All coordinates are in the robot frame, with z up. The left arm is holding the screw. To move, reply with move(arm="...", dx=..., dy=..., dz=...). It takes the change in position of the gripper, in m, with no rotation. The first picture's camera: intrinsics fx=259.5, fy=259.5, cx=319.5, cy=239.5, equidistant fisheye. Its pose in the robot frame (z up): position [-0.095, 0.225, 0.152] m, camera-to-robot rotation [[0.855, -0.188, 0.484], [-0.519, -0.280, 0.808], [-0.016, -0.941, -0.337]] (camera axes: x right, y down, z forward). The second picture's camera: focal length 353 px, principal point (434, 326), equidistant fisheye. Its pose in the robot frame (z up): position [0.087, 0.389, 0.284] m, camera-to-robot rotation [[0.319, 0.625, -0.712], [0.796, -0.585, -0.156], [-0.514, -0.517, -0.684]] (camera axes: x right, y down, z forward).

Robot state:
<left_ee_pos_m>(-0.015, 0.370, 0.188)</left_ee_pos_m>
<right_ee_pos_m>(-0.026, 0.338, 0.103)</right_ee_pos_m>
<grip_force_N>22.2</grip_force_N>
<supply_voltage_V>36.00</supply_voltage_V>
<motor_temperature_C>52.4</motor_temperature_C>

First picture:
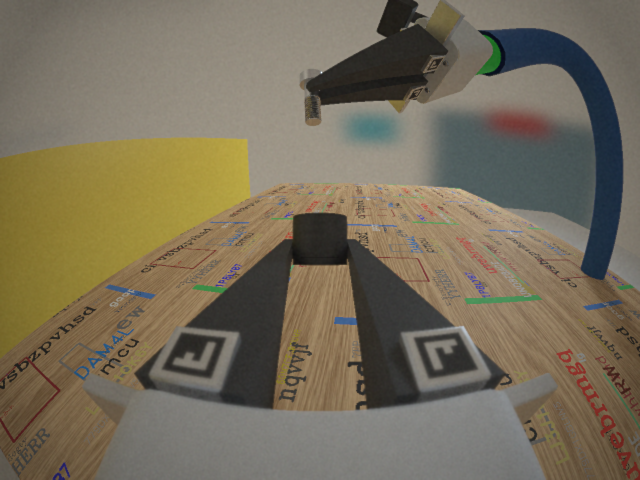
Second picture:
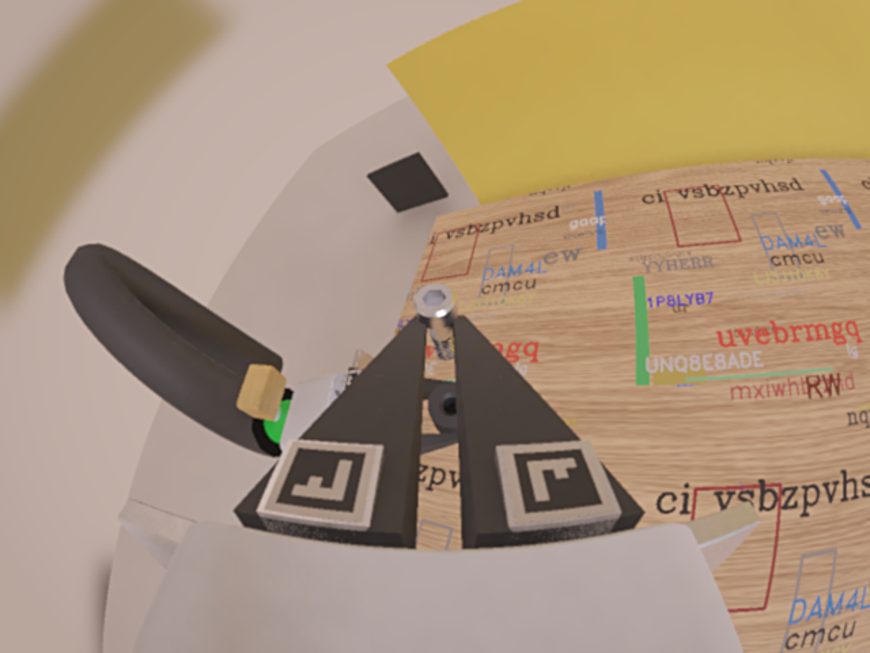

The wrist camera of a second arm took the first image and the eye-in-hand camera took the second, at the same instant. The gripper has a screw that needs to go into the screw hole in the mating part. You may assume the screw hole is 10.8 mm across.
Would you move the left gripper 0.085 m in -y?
move(arm="left", dx=0.000, dy=-0.085, dz=0.000)
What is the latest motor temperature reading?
52.4 C
